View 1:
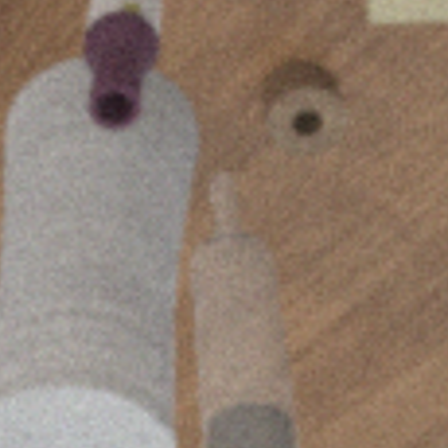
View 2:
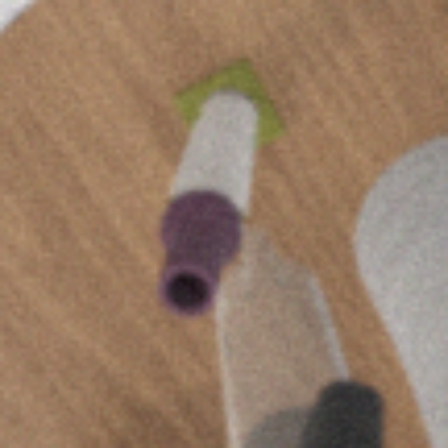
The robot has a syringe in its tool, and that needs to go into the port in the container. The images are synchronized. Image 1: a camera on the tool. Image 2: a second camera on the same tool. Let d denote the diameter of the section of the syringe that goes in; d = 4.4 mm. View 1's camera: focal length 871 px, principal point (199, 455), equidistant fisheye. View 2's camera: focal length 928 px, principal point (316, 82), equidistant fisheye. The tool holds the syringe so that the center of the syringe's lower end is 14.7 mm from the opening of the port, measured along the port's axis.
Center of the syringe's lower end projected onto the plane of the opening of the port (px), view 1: (219, 132)
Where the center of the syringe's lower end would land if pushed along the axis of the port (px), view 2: (258, 199)
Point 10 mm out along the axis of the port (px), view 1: (111, 138)
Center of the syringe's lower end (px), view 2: (254, 239)
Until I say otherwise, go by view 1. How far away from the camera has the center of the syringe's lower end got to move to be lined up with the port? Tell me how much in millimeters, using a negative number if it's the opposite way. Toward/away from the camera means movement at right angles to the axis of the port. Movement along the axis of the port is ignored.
-5
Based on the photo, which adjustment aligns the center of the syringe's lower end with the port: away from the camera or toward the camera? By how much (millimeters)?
Toward, 5 mm
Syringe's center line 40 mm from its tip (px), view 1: (244, 379)
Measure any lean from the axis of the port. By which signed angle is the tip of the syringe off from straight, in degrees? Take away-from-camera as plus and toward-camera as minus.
-7°
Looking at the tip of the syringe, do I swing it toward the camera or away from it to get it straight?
Away
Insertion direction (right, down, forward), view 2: [-0.03, -0.23, 0.97]
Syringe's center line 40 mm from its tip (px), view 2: (292, 410)
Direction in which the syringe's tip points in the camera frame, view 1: [-0.06, -0.86, 0.50]
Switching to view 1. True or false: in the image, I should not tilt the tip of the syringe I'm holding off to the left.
True
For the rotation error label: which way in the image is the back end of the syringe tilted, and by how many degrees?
Right, 2°
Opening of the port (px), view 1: (114, 107)
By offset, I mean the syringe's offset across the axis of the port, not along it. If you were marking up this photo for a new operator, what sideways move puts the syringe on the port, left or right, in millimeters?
Left, 18 mm
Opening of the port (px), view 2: (187, 291)
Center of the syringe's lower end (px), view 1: (222, 179)
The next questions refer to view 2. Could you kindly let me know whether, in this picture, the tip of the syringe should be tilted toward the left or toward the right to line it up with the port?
The tip should be tilted toward the right.
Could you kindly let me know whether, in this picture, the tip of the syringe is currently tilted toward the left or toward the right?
The tip is tilted toward the left.
